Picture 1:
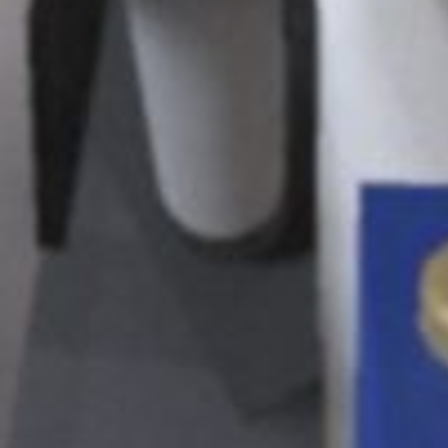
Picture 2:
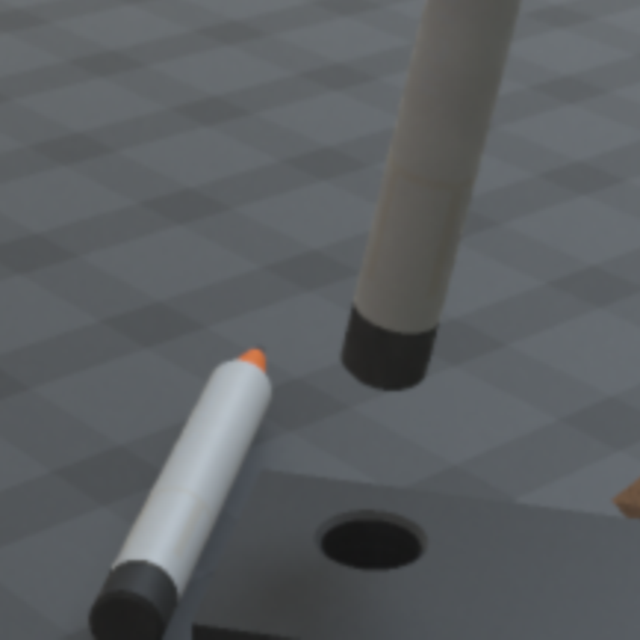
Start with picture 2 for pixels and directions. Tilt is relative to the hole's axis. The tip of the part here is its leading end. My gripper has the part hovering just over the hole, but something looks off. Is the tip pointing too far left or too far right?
Too far left.
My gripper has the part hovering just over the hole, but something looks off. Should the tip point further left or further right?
Further right.
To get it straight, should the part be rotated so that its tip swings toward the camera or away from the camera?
Toward the camera
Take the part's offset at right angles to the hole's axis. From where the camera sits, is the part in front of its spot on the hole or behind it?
behind
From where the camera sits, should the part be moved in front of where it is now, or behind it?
in front
